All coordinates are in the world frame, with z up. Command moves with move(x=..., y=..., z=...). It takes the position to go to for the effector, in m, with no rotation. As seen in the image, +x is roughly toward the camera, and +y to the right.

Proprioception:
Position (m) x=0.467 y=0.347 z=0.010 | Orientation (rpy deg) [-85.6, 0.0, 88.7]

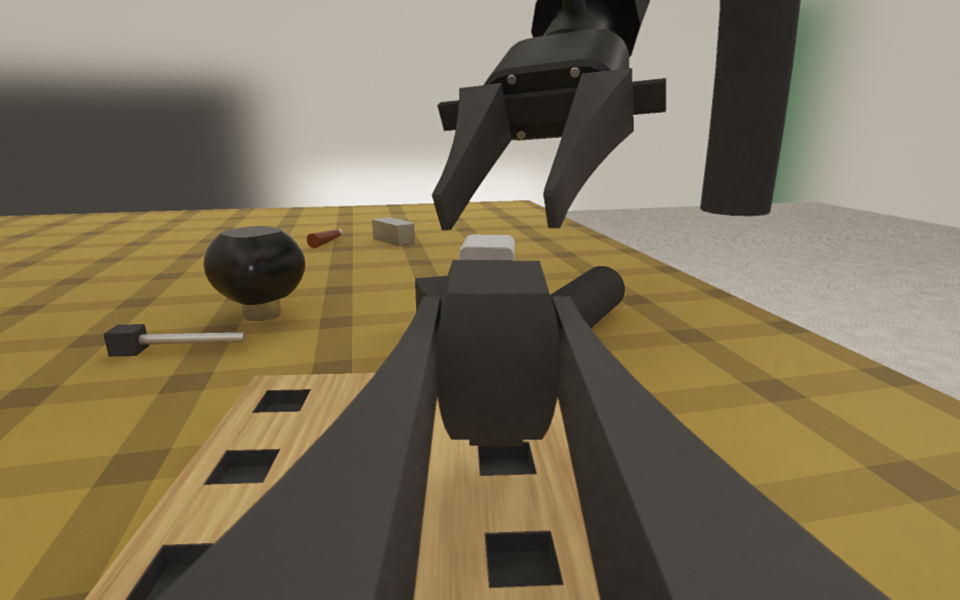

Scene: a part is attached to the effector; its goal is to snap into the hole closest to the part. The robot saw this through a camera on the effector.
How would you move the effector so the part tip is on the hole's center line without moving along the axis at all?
move(x=0.464, y=0.350, z=0.010)

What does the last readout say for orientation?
[-85.6, 0.0, 88.7]
